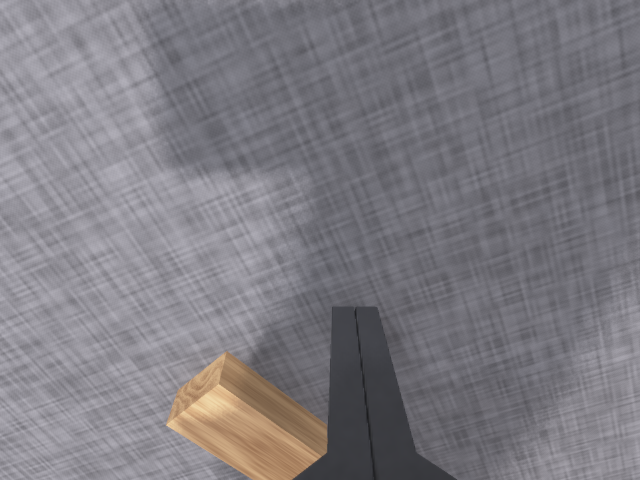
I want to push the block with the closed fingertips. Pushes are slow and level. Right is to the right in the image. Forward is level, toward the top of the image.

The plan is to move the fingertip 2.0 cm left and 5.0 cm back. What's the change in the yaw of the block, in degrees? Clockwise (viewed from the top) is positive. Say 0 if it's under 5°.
50

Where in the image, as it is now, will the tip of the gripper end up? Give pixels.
(281, 471)

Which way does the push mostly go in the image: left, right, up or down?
down

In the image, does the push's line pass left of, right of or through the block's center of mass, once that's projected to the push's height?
Right of it

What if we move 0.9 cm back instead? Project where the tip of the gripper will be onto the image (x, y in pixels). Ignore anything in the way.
(351, 368)

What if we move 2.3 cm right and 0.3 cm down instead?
(439, 334)

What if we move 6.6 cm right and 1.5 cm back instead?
(595, 385)

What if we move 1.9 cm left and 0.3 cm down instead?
(279, 334)
